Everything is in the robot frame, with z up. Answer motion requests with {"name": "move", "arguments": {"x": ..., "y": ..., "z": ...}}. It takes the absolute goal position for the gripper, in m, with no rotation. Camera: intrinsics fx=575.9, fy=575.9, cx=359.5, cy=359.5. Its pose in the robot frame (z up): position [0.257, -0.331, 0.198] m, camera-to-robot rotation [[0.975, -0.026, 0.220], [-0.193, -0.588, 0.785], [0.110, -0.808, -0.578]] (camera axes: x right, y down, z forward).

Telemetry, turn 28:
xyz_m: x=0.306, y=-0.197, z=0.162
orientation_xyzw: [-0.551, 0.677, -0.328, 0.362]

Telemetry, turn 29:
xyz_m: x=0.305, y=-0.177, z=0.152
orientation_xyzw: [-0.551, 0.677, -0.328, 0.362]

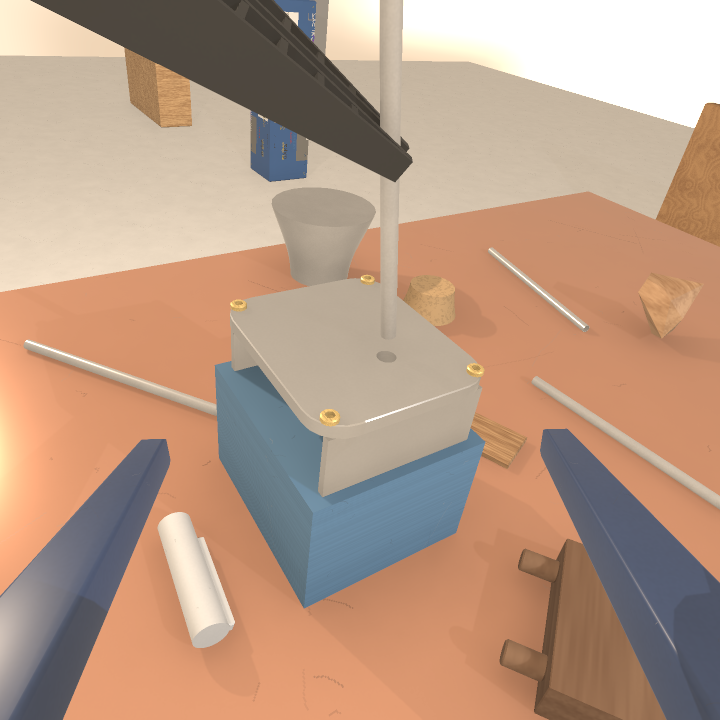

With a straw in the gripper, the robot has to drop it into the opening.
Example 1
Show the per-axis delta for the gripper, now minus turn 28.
x=-0.001, y=0.020, z=-0.010

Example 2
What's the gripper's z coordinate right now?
0.152

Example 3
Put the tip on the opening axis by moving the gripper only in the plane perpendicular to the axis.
{"name": "move", "arguments": {"x": 0.304, "y": -0.181, "z": 0.152}}

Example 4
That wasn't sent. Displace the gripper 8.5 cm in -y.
{"name": "move", "arguments": {"x": 0.305, "y": -0.262, "z": 0.152}}
